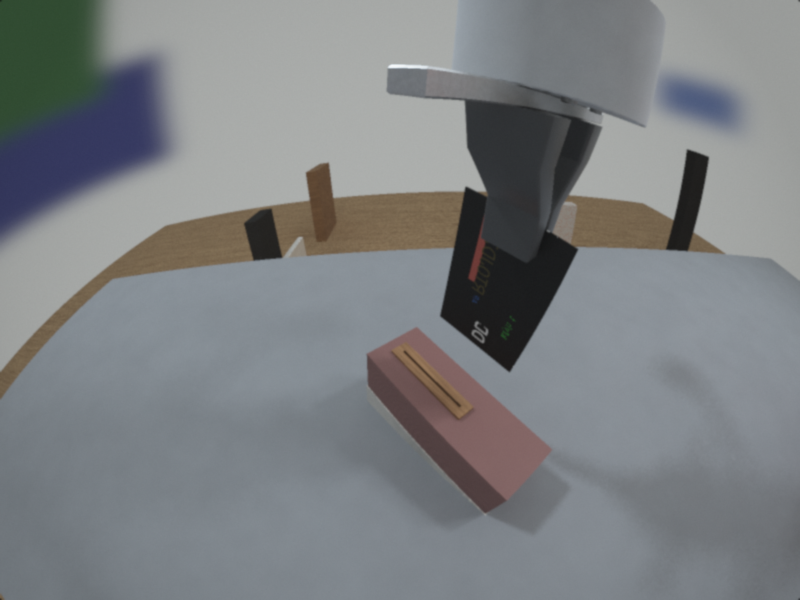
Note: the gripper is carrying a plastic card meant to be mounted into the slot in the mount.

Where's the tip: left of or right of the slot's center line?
right
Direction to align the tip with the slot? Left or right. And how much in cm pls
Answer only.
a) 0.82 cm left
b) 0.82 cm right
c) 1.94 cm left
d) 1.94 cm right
c
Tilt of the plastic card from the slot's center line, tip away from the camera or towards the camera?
away
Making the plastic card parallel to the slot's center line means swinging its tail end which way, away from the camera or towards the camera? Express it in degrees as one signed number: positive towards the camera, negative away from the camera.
-6
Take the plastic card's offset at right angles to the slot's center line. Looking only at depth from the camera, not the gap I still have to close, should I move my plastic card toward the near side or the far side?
Toward the near side.
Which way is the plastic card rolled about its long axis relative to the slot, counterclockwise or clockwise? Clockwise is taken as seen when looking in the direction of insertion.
counterclockwise
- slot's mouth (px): [430, 377]
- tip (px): [473, 343]
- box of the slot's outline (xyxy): [403, 350, 460, 407]
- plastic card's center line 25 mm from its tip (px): [484, 315]
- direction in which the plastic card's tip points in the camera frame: [-0.04, 0.68, 0.73]
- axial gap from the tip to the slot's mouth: 3.23 cm
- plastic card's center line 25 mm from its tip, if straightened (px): [484, 311]
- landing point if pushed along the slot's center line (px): [462, 375]
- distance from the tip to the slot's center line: 2.13 cm
